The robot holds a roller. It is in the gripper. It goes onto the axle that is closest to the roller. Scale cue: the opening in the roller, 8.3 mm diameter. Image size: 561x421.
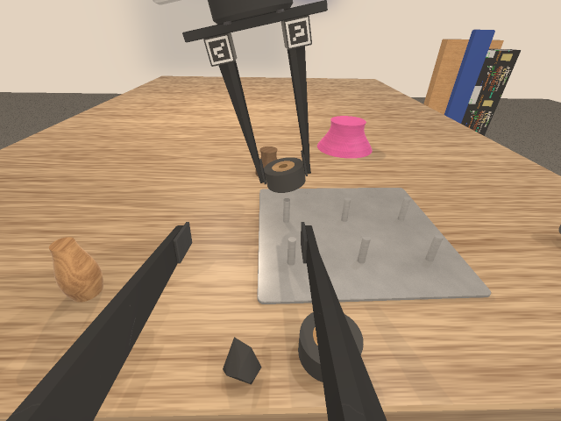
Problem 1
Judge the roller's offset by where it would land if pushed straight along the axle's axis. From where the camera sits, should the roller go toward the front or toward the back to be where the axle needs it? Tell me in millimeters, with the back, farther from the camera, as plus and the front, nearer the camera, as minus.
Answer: -6 mm
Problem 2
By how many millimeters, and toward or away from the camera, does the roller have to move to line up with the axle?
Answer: 6 mm toward the camera.
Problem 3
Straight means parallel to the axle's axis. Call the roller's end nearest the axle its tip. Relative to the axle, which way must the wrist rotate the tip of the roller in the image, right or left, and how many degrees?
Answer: Left, 11.5 degrees
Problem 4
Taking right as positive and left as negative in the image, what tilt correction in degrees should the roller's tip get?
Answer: -11.5°
